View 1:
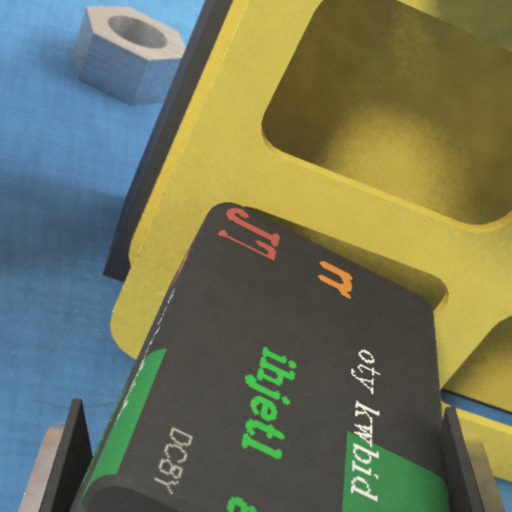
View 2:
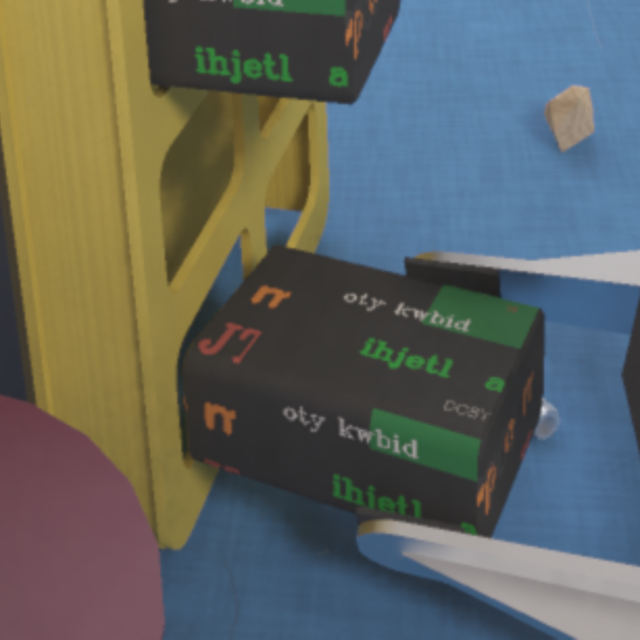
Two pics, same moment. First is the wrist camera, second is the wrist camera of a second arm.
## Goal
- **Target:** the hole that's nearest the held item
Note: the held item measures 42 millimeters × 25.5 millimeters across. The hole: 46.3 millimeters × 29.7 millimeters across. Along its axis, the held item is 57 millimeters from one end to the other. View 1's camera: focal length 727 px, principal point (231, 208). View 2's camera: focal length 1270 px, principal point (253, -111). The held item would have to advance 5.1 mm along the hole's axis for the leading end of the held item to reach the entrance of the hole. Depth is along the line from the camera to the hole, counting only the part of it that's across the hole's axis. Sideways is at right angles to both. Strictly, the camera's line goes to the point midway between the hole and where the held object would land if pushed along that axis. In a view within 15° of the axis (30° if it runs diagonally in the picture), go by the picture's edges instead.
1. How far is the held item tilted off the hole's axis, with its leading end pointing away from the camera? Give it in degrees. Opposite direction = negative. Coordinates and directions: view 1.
4.7

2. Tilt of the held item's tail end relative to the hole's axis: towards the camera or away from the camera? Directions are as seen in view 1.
towards

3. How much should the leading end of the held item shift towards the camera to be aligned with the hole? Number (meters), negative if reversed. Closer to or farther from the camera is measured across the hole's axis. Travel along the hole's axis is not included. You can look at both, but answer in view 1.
-0.005

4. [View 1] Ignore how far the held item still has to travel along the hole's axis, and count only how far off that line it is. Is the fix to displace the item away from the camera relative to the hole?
Yes

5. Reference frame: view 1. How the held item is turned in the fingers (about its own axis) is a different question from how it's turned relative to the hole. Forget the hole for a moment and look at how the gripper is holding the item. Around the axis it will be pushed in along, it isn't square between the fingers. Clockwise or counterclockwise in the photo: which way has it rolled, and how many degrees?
clockwise, 25.5 degrees

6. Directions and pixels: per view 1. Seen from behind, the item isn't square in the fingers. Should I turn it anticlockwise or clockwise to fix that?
anticlockwise

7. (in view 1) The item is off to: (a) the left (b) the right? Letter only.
a

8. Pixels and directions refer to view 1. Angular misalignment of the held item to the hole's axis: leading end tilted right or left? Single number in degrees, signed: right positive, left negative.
7.9

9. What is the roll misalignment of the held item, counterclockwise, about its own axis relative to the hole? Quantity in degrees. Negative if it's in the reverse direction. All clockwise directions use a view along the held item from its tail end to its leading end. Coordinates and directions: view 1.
-1.6

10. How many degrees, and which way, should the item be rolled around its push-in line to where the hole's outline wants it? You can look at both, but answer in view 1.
1.6° counterclockwise.

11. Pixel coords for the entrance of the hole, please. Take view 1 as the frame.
(308, 301)

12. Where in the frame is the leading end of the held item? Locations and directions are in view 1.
(297, 301)

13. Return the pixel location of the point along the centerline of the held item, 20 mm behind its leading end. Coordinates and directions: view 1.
(282, 380)

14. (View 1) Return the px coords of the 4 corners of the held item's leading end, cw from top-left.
(221, 197), (436, 305), (364, 393), (168, 297)

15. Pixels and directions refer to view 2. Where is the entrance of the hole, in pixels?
(218, 341)

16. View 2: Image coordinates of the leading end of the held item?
(235, 345)

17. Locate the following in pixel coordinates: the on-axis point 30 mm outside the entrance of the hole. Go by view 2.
(362, 365)

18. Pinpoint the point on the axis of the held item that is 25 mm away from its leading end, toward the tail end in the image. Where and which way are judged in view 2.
(351, 379)

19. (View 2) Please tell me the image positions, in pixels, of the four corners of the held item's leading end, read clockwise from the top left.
(276, 241), (280, 337), (189, 462), (181, 355)

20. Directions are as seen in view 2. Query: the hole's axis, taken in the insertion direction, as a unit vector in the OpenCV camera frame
[-0.95, -0.05, 0.30]

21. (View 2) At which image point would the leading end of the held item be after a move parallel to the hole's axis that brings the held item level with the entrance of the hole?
(211, 341)

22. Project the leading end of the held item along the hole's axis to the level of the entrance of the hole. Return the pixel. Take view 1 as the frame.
(296, 282)
